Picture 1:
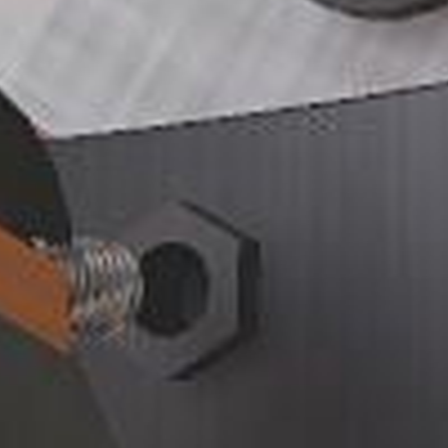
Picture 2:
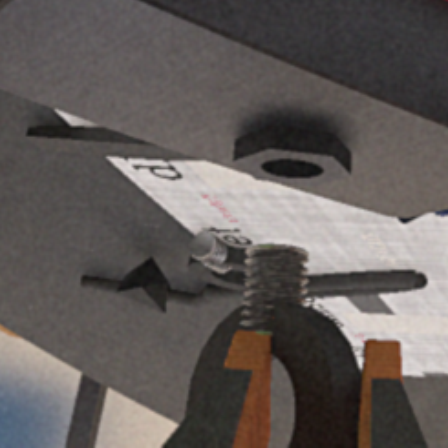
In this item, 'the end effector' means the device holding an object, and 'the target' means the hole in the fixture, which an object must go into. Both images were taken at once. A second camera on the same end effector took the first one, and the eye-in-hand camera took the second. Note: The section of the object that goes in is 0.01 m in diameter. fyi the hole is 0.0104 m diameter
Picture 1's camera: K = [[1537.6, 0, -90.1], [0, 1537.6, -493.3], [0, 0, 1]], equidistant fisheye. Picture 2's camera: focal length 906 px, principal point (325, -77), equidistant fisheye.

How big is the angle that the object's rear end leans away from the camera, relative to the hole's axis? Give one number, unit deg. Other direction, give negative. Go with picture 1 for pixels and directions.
0
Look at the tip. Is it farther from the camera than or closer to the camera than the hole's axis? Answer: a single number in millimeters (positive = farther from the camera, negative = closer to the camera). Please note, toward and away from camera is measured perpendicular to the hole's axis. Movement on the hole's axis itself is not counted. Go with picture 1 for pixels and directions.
-2.7
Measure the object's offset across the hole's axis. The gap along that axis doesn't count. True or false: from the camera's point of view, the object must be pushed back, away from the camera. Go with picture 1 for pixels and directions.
True
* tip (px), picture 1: (103, 290)
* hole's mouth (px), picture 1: (168, 289)
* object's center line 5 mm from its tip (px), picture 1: (71, 286)
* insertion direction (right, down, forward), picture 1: [0.69, 0.45, 0.57]
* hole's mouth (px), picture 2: (292, 169)
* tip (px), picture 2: (277, 250)
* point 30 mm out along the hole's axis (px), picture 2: (278, 350)
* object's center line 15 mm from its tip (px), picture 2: (272, 344)
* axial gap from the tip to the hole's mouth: 14.5 mm
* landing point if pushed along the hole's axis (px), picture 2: (285, 163)
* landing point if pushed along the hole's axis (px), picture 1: (188, 300)
